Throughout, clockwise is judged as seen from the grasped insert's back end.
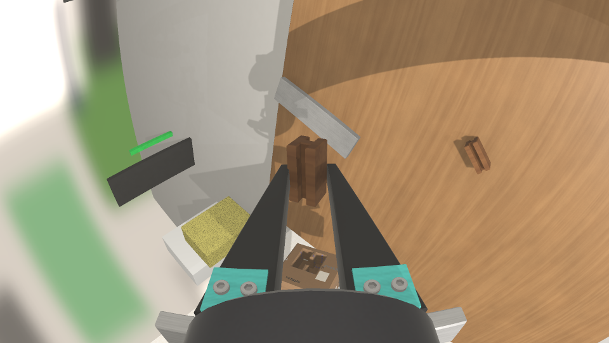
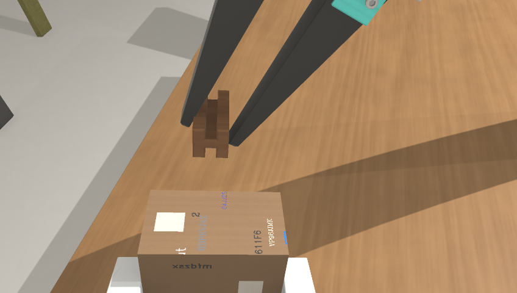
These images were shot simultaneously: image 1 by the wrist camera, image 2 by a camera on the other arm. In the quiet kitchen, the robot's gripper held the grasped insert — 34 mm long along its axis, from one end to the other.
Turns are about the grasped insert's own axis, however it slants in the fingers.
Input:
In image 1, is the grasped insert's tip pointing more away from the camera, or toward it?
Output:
away
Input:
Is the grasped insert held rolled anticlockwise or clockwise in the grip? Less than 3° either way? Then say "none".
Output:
clockwise
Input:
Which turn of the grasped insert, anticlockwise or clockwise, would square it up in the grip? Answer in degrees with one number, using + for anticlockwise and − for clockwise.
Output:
25
